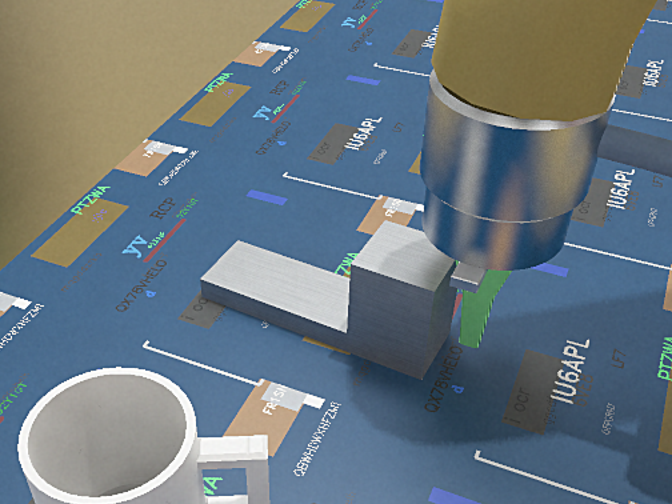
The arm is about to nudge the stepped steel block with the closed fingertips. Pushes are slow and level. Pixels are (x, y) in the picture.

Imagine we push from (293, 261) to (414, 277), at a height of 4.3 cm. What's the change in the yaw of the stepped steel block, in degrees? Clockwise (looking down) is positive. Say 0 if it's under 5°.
0

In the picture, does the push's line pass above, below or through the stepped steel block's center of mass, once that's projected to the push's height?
Through it

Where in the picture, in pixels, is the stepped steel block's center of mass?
(363, 297)
